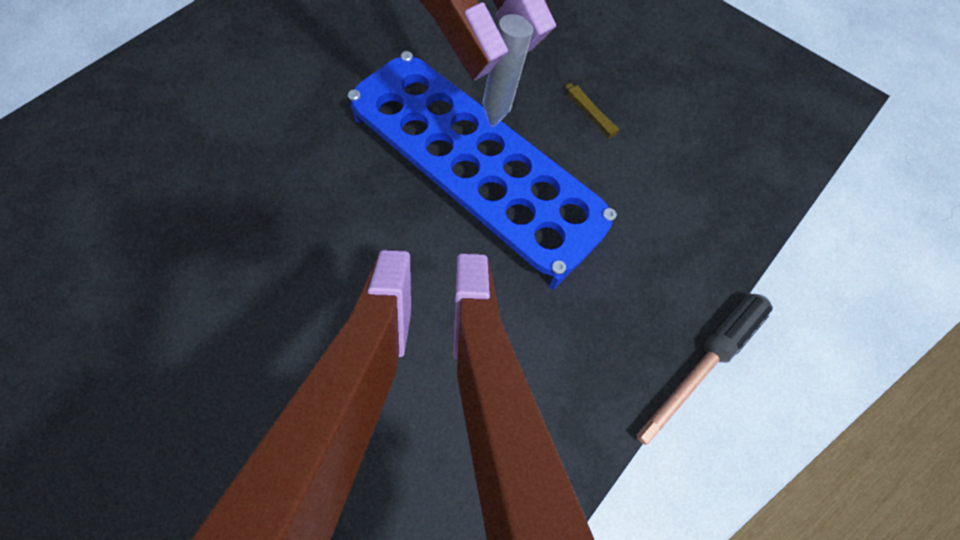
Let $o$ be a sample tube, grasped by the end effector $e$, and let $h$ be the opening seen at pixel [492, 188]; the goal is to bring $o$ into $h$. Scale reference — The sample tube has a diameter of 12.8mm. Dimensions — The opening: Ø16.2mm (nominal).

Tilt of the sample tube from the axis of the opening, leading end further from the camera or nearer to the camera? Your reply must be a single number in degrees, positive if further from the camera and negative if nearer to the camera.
-6.0

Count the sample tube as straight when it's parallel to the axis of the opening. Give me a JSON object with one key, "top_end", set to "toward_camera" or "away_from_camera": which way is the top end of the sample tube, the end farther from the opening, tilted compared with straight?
{"top_end": "away_from_camera"}

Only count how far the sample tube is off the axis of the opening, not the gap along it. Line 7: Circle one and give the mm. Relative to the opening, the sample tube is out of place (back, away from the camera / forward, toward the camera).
Back, away from the camera, 9.2 mm

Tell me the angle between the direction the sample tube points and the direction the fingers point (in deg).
61.1

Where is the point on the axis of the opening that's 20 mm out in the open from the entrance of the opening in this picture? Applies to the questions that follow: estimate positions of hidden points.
(495, 166)

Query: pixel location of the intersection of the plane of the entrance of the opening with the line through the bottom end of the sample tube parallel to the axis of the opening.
(487, 172)

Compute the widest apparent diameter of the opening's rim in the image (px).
30

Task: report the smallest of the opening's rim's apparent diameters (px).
26

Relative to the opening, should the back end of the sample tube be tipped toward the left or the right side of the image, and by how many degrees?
Toward the left side, 6.2 degrees

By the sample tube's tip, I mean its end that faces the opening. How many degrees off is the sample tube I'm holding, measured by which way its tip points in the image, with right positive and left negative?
-6.2°

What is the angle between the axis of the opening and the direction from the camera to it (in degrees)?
32.0

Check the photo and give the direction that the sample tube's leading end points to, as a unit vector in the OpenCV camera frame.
[-0.14, 0.45, 0.88]

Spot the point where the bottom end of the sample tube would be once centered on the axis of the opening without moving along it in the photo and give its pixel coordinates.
(498, 141)

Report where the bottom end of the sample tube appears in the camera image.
(492, 124)

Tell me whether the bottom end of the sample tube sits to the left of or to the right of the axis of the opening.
left

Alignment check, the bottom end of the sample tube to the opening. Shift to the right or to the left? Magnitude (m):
0.0036 m right
